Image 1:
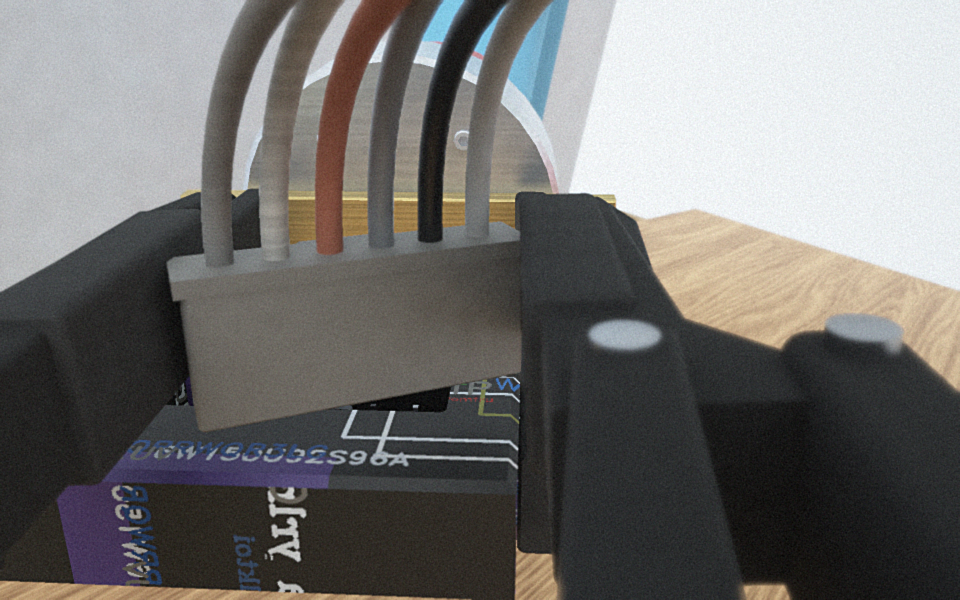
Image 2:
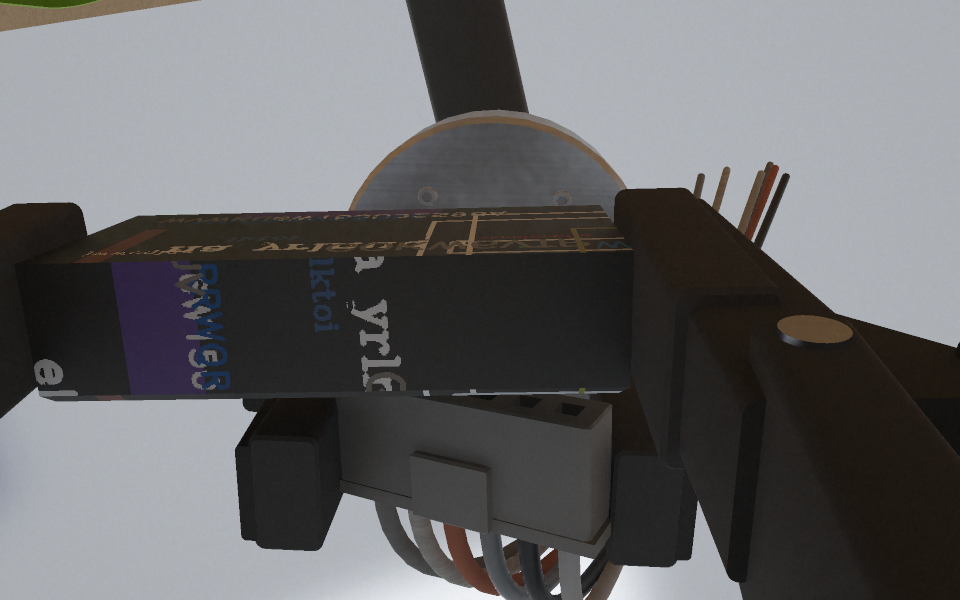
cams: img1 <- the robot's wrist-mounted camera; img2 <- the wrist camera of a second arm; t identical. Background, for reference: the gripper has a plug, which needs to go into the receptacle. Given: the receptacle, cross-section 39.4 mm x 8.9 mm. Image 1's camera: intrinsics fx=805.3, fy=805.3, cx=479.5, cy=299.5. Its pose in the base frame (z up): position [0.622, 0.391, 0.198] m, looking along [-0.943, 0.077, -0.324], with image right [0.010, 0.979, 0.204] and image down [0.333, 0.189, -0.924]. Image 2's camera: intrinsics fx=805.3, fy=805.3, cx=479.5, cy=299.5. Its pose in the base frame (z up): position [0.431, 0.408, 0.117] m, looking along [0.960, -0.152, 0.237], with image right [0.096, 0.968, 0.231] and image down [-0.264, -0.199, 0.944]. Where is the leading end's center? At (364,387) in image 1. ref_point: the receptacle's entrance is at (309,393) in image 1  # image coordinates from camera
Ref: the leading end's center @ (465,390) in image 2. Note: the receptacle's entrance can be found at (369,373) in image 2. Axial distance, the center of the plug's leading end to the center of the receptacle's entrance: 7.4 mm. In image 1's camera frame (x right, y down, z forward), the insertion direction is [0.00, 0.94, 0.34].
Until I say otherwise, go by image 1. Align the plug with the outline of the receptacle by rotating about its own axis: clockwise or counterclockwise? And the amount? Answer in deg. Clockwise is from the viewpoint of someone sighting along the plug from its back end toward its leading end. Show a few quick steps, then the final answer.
Across its leading end, its midline runs from (196,417) to (509,360)
Matched to the receptacle, that would run from (207,383) to (524,391)
So it's rolled about 27° counterclockwise
Answer: 27 degrees clockwise

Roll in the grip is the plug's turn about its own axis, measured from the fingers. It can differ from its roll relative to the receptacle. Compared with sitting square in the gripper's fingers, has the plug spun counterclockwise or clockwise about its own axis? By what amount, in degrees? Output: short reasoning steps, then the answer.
Across its leading end, its midline runs from (196,417) to (509,360)
Square in the fingers, that would run from (206,384) to (524,389)
So it's rolled about 25° counterclockwise
Answer: 25 degrees counterclockwise

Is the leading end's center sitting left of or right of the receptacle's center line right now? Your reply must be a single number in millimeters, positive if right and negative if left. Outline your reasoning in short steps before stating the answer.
Leading end at (364,387), receptacle at (309,393)
Gap along the axis ≈ 7.4 mm
Pushed straight in, it lands at (367,440)
Its miss has a component of 54.3 px right
Scale that way ≈ 7.67 px/mm
Offset = 54.3 / 7.67 = 7.1 mm
Answer: 7.1

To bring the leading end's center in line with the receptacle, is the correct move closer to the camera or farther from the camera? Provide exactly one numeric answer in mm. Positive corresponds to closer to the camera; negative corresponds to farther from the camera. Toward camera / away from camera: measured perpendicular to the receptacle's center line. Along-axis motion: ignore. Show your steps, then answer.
Image 1: leading end at (364,387), receptacle at (309,393)
Image 2: leading end at (465,390), receptacle at (369,373)
Let g be the gap along the axis, d the offset away from image 1's camera, and s the offset to the right in image 1
s ≈ 7.1 mm
In image 1 it looks 0.1 mm out along the axis: 0.9 g + 0.44 d - 0.01 s = 0.1
In image 2 it looks 12.7 mm across the axis (right is positive): -0.43 d + 0.9 s = 12.7
Solving: g = 7.4 mm, d = -14.7 mm
Answer: -14.7

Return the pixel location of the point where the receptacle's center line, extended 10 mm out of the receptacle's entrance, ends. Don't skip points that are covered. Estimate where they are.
(303,327)

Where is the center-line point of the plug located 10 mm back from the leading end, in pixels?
(359,310)

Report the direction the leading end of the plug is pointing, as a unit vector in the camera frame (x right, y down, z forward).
[0.00, 0.94, 0.34]

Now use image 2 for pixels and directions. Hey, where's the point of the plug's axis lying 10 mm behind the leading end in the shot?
(468,457)

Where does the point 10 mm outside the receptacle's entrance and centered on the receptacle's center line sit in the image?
(375,450)

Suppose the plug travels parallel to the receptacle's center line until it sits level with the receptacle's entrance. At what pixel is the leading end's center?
(464,338)

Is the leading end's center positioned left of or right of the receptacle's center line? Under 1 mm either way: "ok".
Right

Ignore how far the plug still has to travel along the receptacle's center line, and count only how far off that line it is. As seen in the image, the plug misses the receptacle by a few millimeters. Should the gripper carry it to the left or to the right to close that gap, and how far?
To the left, 12.0 mm
